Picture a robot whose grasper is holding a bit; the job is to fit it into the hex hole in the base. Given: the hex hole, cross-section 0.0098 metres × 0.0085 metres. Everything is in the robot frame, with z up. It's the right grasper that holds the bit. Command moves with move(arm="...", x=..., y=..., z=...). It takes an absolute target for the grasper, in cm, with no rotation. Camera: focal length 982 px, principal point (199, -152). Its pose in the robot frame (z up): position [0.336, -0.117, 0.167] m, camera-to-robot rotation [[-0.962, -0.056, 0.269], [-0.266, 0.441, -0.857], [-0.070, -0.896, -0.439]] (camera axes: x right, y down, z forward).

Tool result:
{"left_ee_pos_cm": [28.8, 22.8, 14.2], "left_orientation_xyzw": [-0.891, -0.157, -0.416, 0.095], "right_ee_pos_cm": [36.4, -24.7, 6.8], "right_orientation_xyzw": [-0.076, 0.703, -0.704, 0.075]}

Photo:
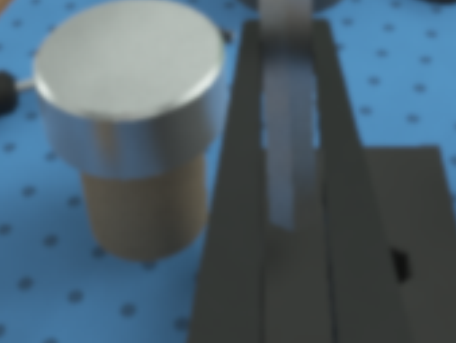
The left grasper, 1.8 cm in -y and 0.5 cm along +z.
move(arm="left", x=28.8, y=21.0, z=14.7)
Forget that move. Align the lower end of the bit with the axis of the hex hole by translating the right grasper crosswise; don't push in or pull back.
move(arm="right", x=34.8, y=-24.5, z=6.8)
